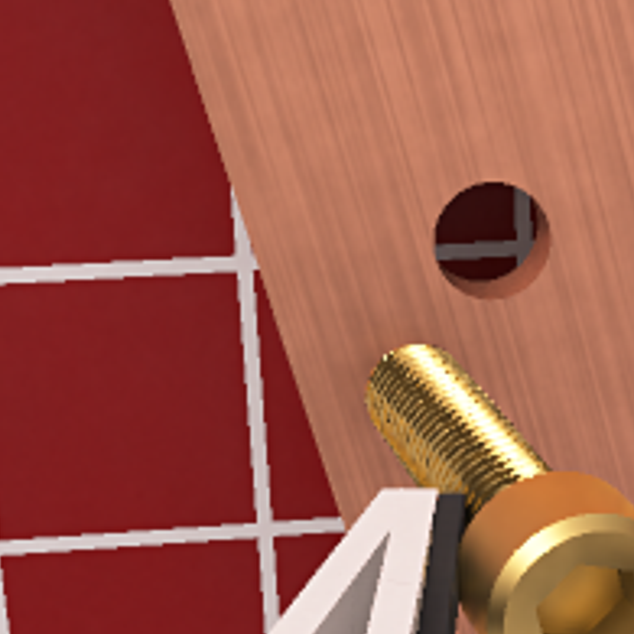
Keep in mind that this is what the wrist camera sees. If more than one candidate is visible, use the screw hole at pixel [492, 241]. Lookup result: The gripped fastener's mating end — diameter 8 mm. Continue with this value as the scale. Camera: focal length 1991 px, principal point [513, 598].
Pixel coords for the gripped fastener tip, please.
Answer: [413, 391]

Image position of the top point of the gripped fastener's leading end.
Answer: [413, 343]

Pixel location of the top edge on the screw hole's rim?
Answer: [492, 181]

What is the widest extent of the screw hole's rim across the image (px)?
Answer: 119

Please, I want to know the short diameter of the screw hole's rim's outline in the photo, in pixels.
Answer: 116

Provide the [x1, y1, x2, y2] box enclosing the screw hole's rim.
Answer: [433, 182, 550, 299]

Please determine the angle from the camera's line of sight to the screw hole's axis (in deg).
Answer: 13

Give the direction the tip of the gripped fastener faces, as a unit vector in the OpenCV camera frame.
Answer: [-0.30, -0.41, 0.86]

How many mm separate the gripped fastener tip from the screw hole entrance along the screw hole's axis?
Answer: Can't tell exactly from nearly end-on: about 0 to 7 mm. A look from the side would help.

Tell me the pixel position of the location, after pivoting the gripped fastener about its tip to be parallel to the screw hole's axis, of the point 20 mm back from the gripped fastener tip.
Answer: [440, 468]

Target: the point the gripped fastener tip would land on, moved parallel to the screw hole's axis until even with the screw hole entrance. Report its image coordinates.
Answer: [412, 388]

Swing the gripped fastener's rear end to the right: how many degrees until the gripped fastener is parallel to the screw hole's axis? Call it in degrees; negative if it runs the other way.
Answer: -10

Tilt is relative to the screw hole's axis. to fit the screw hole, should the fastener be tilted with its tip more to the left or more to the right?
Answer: right

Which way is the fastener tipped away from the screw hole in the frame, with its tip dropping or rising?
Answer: rising

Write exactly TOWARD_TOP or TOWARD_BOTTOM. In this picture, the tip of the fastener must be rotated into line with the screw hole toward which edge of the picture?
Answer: TOWARD_BOTTOM

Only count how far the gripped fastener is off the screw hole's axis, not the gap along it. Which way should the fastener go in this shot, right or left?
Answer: It should go right.

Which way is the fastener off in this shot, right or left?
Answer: It's off to the left.

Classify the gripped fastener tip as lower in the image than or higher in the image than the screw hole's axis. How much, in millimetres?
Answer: 11.1 mm lower

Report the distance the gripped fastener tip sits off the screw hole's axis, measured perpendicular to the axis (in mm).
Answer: 12.7

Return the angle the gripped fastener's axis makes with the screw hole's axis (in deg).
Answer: 11
